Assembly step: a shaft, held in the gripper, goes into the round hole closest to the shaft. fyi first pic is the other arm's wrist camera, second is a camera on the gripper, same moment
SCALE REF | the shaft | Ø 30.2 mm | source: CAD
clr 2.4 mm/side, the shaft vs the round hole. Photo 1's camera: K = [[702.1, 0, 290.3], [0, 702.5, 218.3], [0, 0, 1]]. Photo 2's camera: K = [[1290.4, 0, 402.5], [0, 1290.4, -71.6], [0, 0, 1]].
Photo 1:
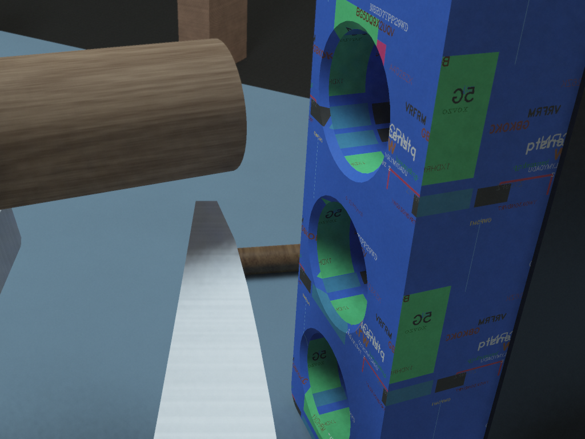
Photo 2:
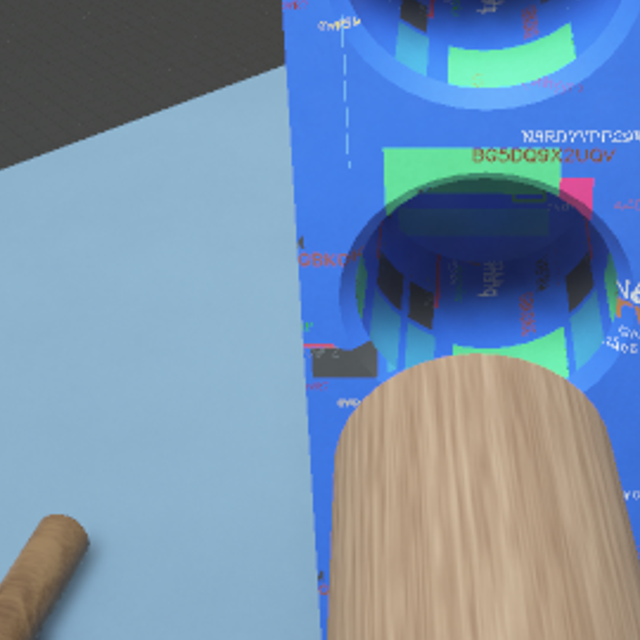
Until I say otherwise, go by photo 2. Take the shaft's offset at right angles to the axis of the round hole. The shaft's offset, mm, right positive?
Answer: -1.9 mm
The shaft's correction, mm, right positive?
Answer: 1.9 mm
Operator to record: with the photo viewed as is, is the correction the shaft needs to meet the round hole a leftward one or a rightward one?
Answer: Rightward
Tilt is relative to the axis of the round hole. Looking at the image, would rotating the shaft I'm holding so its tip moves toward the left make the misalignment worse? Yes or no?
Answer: Yes
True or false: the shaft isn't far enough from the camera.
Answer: True
